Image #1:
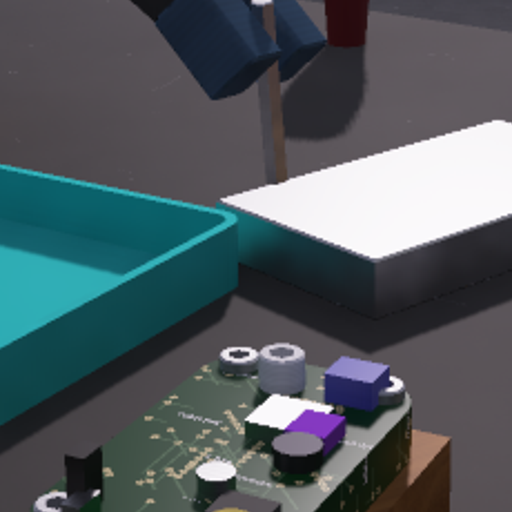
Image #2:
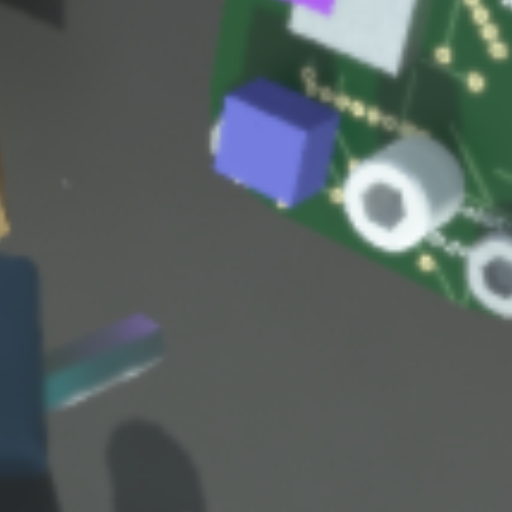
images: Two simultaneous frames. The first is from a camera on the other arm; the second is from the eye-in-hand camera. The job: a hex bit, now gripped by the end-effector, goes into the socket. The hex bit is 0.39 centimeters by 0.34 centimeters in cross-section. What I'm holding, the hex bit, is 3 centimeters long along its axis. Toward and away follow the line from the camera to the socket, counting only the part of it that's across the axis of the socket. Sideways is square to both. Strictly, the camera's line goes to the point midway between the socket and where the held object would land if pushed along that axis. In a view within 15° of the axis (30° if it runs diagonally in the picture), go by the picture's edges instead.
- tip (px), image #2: [146, 340]
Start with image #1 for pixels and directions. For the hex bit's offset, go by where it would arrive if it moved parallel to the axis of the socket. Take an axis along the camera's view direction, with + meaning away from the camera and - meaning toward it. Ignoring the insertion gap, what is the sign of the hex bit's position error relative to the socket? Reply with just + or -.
-
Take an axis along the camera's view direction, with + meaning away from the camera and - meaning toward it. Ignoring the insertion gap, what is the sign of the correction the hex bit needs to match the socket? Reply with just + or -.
+
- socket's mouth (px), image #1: [281, 352]
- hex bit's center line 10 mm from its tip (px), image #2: [52, 381]
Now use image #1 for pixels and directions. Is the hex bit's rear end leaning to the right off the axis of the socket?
no
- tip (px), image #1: [276, 180]
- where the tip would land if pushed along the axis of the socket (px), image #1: [278, 355]
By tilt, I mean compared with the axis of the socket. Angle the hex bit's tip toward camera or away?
toward
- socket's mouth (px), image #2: [383, 205]
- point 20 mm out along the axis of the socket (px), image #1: [280, 236]
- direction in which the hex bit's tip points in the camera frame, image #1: [0.10, 0.93, 0.36]
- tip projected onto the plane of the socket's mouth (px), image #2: [385, 192]
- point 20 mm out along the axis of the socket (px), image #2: [230, 300]
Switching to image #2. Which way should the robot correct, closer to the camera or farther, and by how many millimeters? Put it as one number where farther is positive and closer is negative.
+1 mm
